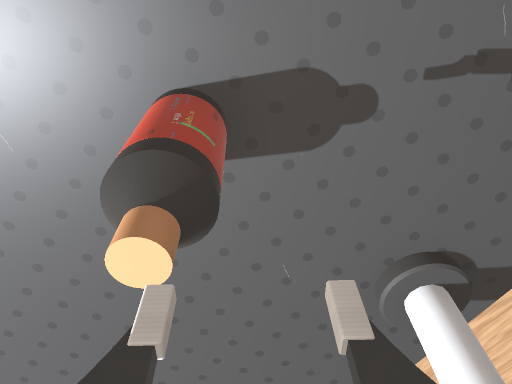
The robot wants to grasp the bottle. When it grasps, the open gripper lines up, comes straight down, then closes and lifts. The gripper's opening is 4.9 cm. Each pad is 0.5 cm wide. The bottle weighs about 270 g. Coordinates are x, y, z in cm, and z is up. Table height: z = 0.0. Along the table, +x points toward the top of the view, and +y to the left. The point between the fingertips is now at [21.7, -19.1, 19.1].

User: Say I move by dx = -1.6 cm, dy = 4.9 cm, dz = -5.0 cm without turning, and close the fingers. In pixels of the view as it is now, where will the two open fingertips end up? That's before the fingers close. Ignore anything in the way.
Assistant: [89, 239] and [196, 236]

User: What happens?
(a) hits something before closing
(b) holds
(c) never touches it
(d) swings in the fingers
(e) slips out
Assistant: b

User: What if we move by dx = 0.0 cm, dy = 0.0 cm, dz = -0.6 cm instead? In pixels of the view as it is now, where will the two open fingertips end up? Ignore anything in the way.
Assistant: [178, 278] and [321, 275]

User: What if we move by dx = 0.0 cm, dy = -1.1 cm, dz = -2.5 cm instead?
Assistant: [214, 244] and [341, 241]

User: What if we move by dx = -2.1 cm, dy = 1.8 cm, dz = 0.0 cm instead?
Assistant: [131, 336] and [269, 332]

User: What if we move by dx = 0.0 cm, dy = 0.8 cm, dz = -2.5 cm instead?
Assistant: [164, 244] and [291, 241]
